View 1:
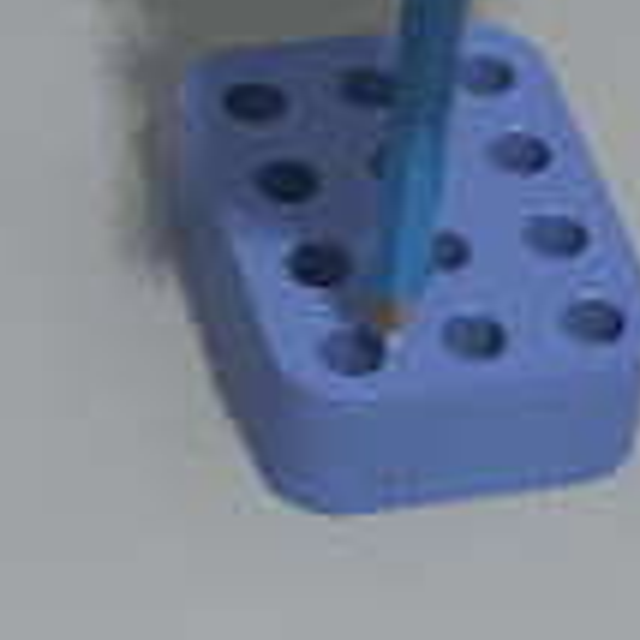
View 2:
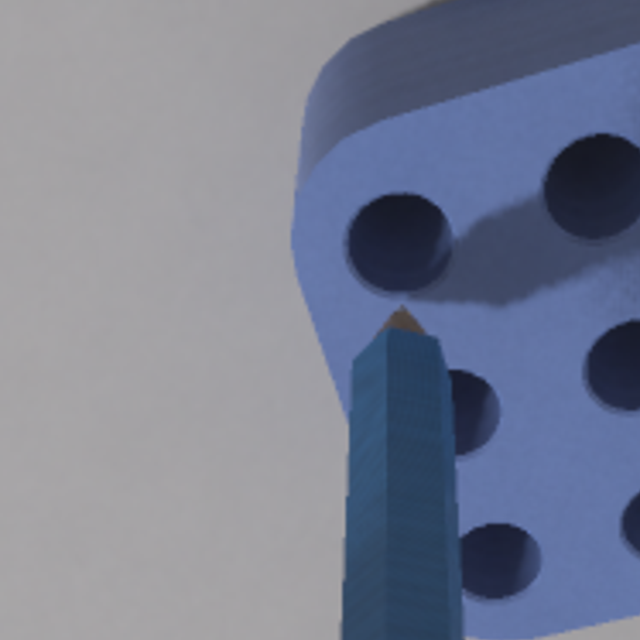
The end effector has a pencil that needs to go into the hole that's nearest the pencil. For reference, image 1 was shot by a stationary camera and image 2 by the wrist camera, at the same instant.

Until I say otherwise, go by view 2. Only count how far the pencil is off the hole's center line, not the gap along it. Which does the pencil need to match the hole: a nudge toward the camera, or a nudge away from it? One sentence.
It needs a nudge toward the camera.

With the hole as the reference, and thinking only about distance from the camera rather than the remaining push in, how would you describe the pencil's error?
Further from the camera than the target
